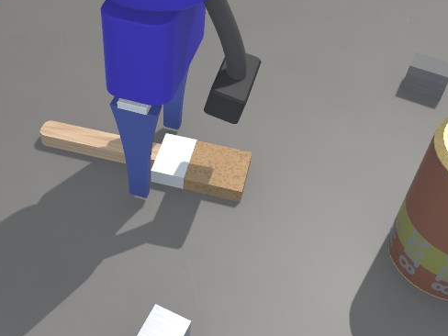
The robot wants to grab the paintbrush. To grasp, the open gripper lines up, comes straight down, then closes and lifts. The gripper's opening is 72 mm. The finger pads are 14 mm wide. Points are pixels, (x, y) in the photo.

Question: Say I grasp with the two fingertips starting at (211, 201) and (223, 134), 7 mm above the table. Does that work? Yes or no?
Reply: Yes
